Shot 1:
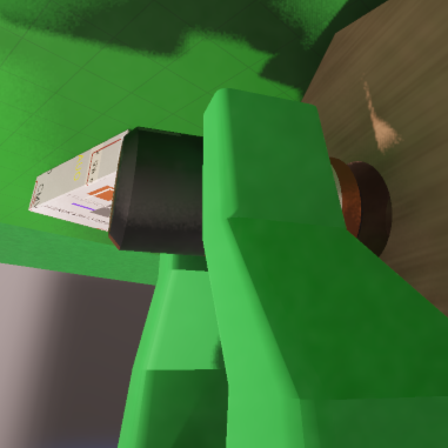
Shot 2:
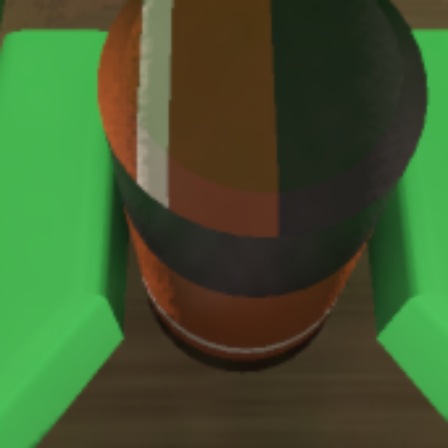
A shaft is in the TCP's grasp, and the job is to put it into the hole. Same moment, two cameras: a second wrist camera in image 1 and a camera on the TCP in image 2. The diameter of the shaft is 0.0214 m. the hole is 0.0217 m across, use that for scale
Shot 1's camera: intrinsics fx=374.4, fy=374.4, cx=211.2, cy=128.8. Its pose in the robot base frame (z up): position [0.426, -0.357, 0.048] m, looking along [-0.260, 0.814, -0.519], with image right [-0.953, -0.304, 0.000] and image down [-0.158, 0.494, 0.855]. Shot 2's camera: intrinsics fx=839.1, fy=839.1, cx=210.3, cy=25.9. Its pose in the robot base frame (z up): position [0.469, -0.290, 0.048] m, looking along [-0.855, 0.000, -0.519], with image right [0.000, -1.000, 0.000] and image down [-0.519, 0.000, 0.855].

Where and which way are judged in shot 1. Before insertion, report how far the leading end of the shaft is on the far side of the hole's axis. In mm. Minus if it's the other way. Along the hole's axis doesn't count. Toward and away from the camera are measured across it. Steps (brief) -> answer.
Shot 1: tip at (334, 210), hole at (353, 212)
Shot 2: tip at (241, 257), hole at (240, 269)
Let g be the gap along the axis, d the offset away from shot 1's camera, and s the offset downward in shot 1
s ≈ 0.0 mm
In shot 1 it looks 3.6 mm out along the axis: 0.8 g + 0.6 d = 3.6
In shot 2 it looks 0.0 mm across the axis (right is positive): -0.97 d - 0.25 s = 0.0
Solving: g = 4.5 mm, d = 0.0 mm
Final answer: 0.0
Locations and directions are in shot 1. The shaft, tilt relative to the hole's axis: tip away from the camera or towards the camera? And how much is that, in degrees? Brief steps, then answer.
If it were straight, the shaft would be seen about 56° from end-on
It's seen about 56° from end-on
Its rear end leans 56 - 56 = 0°
Final answer: 0°
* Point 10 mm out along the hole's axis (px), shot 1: (311, 207)
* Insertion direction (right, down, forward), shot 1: [0.95, 0.16, 0.26]
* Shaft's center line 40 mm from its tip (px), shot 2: (260, 88)
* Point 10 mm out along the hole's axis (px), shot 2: (243, 242)
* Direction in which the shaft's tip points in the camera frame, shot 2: [0.00, 0.52, 0.85]
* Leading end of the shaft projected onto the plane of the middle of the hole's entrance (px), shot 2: (240, 269)
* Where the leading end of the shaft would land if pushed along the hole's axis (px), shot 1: (353, 212)
